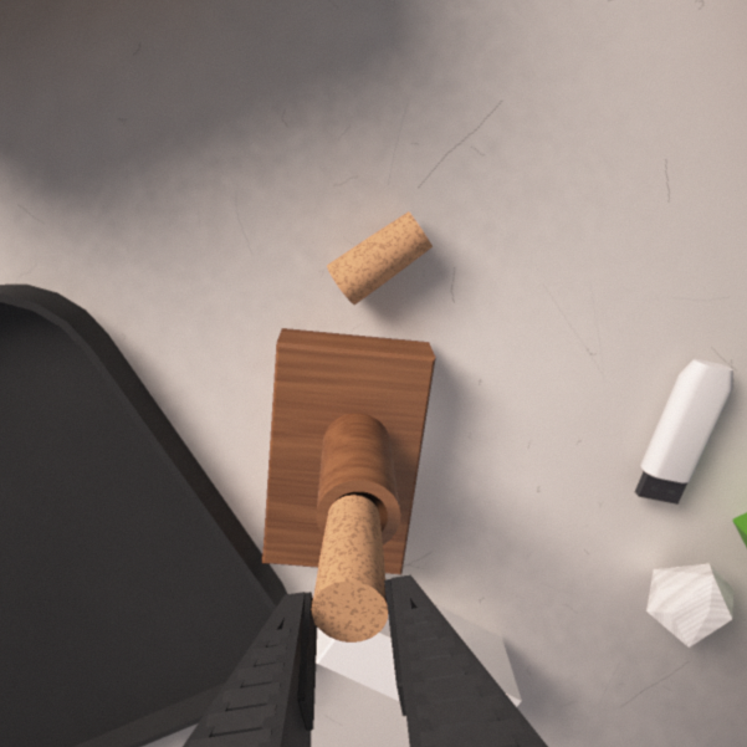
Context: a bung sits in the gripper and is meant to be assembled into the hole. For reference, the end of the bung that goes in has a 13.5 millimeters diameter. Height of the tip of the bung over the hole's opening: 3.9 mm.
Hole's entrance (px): (358, 516)
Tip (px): (353, 517)
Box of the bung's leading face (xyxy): [327, 495, 379, 539]
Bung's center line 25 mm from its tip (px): (350, 600)
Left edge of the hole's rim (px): (329, 517)
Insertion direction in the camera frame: [0.01, -0.30, 0.96]
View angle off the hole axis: 36°
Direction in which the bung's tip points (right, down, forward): [0.04, -0.30, 0.95]
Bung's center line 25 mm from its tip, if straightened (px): (354, 599)
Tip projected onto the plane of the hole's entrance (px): (353, 507)

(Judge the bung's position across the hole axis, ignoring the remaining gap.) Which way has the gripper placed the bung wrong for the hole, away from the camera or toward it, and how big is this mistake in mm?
Toward the camera, 2.6 mm.

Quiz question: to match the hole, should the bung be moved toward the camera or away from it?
Away from it
